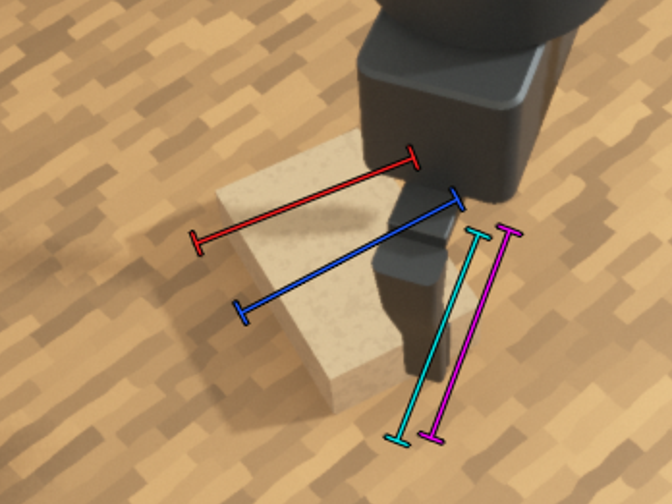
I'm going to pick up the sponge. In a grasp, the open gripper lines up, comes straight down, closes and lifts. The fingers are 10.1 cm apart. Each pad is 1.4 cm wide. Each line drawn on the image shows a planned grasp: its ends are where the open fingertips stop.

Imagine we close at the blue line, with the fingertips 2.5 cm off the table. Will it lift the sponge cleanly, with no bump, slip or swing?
Yes.
